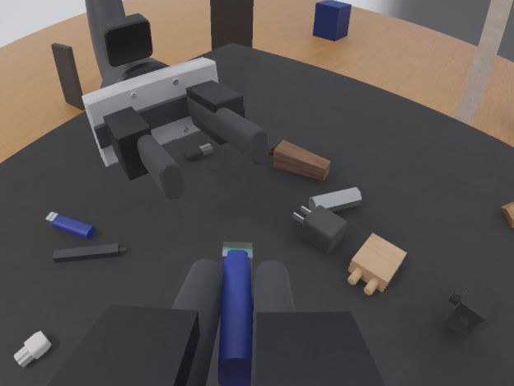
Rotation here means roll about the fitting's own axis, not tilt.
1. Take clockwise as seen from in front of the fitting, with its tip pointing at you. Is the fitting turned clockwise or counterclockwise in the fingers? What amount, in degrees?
counterclockwise, 4°
